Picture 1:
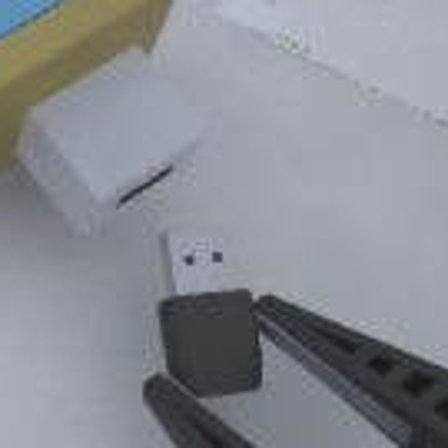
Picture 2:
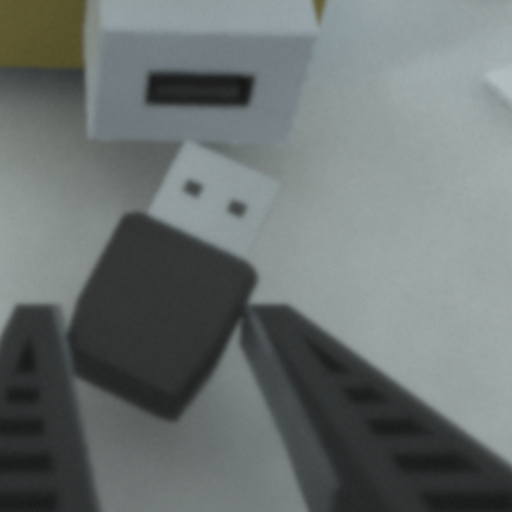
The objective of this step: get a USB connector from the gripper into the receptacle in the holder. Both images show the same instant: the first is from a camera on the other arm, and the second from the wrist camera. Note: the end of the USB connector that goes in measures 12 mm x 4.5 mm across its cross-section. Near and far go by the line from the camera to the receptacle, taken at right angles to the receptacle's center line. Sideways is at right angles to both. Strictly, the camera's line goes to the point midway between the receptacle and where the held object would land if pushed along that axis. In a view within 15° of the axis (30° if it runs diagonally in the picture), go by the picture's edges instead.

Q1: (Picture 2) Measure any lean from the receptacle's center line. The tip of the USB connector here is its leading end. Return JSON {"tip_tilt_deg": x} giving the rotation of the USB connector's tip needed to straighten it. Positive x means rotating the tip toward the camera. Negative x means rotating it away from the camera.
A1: {"tip_tilt_deg": -7}
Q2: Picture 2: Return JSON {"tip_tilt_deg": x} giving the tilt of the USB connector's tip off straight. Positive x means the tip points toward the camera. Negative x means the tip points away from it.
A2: {"tip_tilt_deg": 7}
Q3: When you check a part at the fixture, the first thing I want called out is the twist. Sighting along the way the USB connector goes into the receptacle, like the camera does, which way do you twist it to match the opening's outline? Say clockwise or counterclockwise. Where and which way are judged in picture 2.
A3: counterclockwise
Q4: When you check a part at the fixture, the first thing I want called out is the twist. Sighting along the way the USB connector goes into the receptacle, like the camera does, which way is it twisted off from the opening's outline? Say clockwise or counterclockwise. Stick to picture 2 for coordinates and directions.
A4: clockwise
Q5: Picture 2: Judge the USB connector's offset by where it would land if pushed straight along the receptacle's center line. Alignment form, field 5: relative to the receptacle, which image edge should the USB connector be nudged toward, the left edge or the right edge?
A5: Left edge
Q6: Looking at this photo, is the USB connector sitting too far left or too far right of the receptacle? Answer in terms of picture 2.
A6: It's sitting too far right.
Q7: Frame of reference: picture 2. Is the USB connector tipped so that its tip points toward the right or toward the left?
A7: Its tip points toward the right.
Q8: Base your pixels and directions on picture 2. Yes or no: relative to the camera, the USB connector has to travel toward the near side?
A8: Yes
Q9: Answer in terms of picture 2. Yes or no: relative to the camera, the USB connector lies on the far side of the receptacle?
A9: Yes
